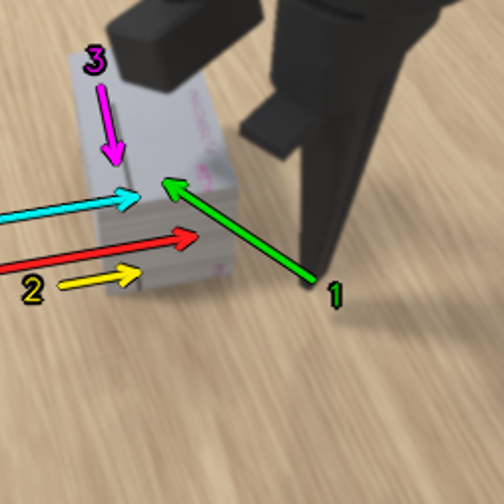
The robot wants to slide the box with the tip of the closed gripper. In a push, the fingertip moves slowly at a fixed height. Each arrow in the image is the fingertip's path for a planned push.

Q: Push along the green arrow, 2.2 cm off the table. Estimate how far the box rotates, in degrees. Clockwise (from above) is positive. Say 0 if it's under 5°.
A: 6
